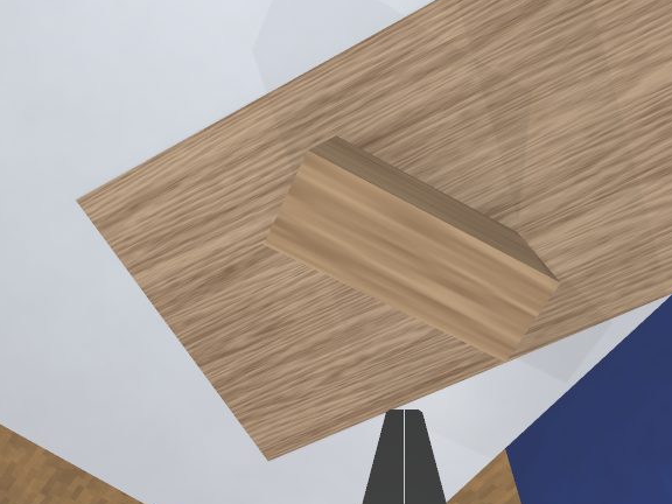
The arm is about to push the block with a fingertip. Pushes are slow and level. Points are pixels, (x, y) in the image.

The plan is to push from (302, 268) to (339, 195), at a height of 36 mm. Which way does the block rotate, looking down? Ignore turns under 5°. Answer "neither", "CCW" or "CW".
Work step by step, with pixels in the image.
In the image, it goes mostly up.
The center of mass is at (412, 237).
The push's line passes left of the center of mass.
Pushing up, left of the center of mass, turns it clockwise.
Answer: CW
